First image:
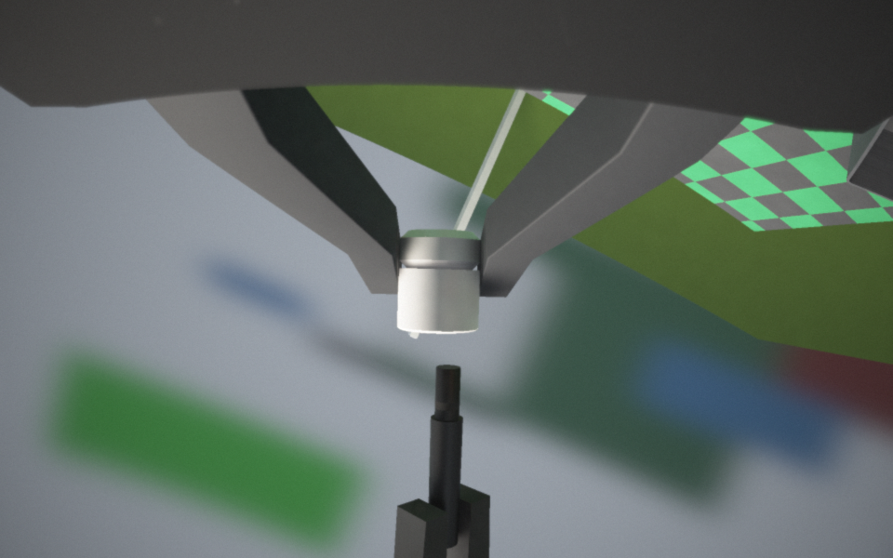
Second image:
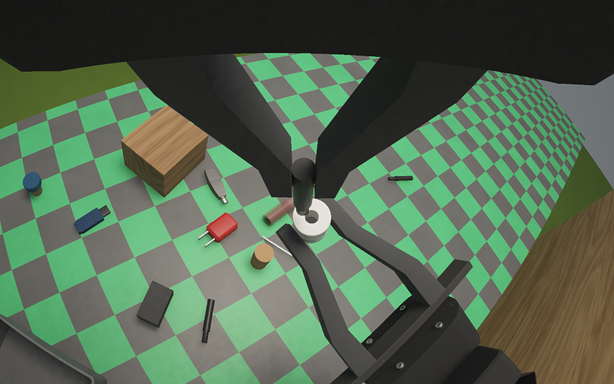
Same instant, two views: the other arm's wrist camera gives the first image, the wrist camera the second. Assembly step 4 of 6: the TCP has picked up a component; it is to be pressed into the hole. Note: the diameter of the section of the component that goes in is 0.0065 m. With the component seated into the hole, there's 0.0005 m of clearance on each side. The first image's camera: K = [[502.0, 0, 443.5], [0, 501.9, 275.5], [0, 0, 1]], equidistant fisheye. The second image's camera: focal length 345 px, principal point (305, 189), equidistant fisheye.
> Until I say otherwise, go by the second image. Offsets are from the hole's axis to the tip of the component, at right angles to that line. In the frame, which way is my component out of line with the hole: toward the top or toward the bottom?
top
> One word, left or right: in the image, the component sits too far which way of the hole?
left
